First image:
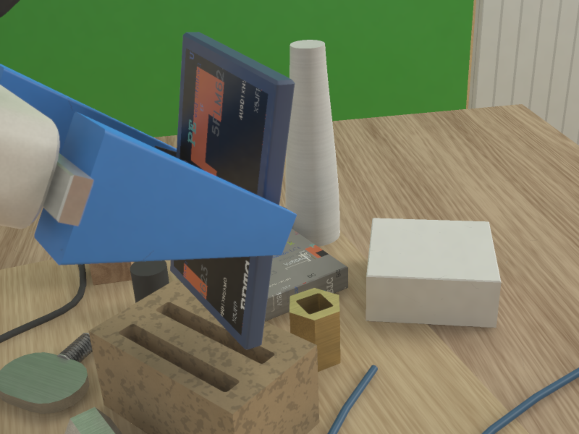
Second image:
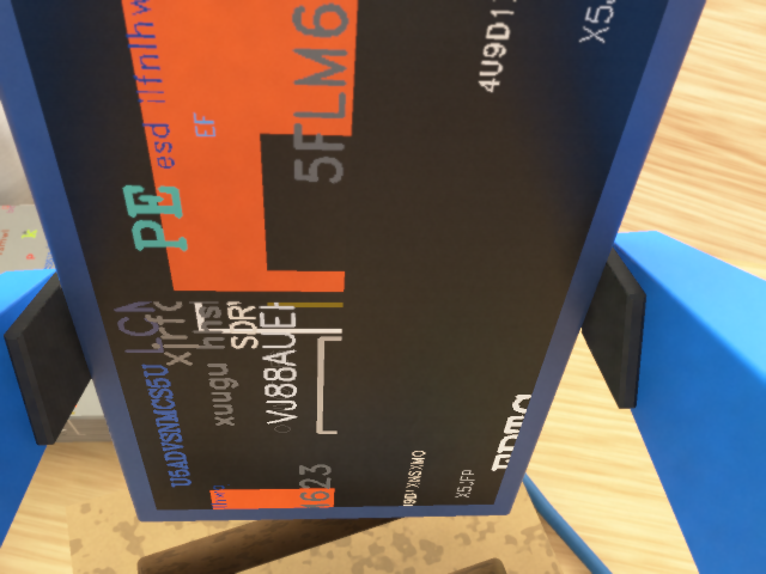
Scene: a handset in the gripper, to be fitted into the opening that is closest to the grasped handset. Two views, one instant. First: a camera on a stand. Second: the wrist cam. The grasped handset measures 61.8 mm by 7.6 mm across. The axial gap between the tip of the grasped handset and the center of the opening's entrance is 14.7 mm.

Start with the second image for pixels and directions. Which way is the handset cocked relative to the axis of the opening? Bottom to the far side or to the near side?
near side
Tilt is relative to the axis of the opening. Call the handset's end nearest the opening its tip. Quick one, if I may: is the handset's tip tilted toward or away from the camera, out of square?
Toward
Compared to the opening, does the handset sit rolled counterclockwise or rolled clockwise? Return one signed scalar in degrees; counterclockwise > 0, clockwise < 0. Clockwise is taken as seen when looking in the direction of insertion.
-16
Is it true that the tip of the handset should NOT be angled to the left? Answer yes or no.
yes
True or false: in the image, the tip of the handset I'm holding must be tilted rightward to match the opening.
True
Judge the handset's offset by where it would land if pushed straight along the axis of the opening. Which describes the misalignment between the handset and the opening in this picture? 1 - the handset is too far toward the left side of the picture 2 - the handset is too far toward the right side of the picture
2
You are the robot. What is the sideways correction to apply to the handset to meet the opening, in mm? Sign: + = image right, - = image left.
-4.2 mm
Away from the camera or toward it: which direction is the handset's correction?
Away from the camera.
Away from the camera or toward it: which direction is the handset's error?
Toward the camera.
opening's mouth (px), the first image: (212, 330)
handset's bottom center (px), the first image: (212, 306)
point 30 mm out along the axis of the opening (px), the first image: (205, 268)
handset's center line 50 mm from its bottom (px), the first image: (222, 193)
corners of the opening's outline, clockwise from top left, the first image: (154, 310), (168, 301), (276, 353), (262, 364)
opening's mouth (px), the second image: (308, 526)
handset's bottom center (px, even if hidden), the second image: (327, 500)
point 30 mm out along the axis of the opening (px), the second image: (292, 462)
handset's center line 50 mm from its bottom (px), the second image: (334, 305)
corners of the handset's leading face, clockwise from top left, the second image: (149, 489), (498, 484), (503, 512), (144, 519)
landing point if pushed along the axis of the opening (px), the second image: (332, 528)
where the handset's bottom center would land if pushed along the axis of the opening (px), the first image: (215, 336)
